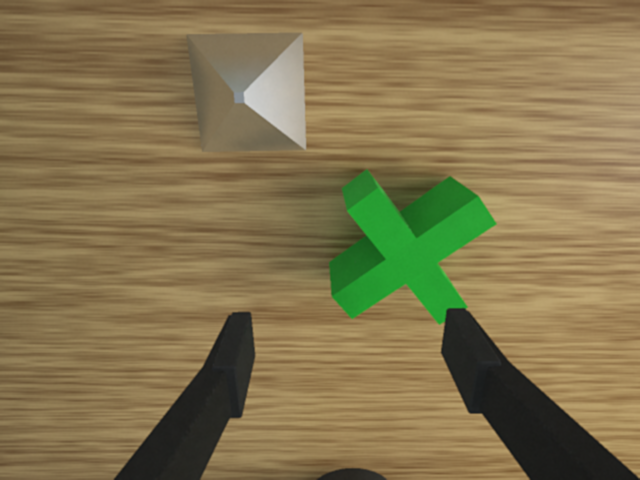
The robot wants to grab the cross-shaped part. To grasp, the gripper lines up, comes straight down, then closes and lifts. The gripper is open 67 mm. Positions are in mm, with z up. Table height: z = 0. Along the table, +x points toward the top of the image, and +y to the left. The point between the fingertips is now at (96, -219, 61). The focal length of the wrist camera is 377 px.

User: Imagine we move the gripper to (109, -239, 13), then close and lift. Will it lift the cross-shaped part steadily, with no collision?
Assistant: Yes
